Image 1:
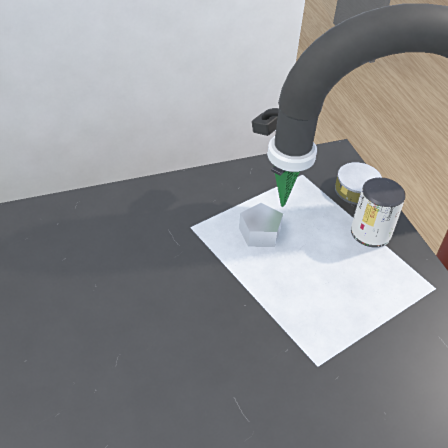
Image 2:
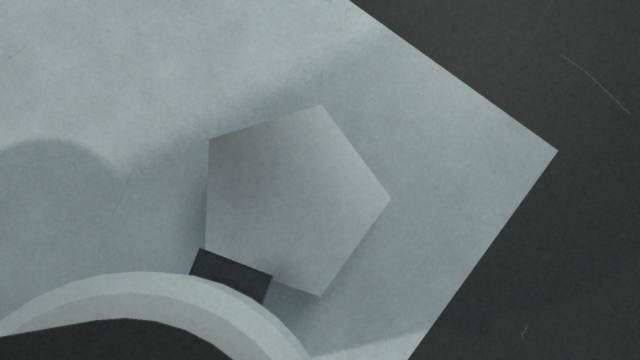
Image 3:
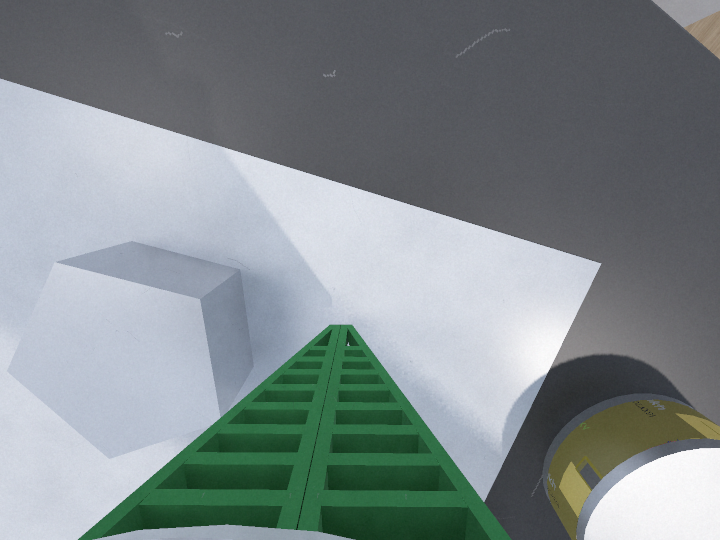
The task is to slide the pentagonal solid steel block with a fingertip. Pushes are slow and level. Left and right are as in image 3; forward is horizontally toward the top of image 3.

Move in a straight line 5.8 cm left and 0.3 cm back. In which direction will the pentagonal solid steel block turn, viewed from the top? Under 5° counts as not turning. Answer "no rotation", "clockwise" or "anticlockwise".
no rotation

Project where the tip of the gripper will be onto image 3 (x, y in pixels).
[205, 335]

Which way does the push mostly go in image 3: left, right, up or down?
left
